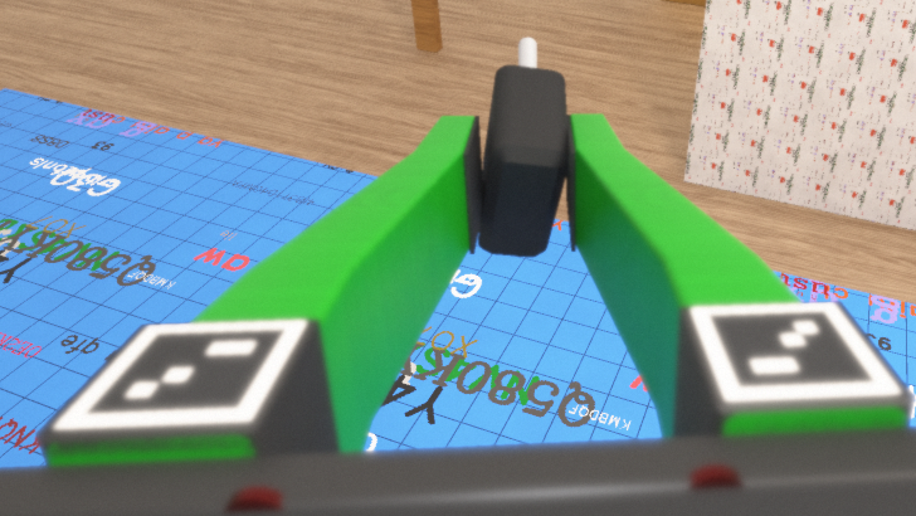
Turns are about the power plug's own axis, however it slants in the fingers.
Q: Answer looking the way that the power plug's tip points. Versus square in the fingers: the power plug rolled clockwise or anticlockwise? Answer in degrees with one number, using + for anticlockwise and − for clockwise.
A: -10
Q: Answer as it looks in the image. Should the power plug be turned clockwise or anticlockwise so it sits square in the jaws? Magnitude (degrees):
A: 10° anticlockwise
